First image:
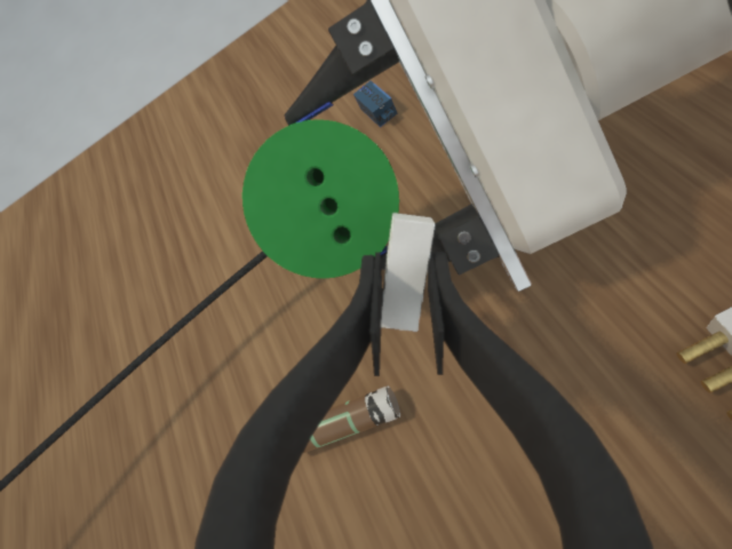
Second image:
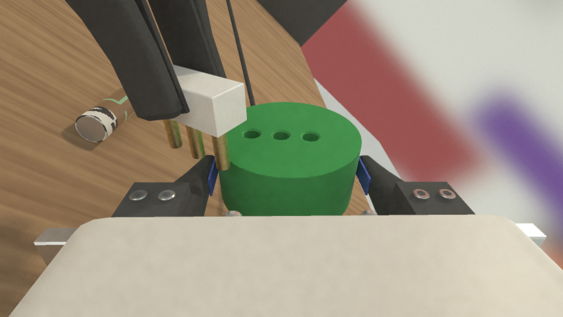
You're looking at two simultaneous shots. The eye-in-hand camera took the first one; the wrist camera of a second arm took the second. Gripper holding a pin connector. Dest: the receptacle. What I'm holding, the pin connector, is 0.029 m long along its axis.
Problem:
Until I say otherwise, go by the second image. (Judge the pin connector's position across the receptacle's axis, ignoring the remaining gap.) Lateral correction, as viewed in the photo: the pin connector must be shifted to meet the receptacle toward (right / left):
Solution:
Right
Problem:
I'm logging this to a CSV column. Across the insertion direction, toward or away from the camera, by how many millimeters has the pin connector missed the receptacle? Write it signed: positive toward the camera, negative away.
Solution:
12.1
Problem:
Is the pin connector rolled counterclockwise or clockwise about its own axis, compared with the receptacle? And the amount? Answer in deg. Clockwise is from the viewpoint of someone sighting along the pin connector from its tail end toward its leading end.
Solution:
clockwise, 31°
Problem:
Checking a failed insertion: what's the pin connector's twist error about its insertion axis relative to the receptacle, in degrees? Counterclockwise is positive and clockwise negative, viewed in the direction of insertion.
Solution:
-31°
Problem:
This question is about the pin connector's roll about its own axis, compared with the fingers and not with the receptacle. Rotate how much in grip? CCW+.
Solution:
+10°
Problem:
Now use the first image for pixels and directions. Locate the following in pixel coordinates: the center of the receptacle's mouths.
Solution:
(328, 206)
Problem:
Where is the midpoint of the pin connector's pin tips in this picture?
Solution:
(402, 256)
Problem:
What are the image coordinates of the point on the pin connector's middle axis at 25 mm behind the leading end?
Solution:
(405, 274)
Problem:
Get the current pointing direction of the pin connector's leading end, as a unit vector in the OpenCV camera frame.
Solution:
[0.04, -0.26, 0.96]
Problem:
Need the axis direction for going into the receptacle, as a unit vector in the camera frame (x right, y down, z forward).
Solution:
[0.04, -0.24, 0.97]
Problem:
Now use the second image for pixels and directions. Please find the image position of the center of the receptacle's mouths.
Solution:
(280, 134)
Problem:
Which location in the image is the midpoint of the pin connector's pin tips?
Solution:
(198, 155)
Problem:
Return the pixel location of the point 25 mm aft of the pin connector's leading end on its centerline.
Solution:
(185, 88)
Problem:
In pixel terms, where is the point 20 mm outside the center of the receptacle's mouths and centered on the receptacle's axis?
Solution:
(281, 87)
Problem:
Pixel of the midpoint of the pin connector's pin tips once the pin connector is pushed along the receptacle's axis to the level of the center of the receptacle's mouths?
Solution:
(199, 156)
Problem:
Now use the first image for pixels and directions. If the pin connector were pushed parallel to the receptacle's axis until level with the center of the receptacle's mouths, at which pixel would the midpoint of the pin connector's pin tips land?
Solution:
(402, 255)
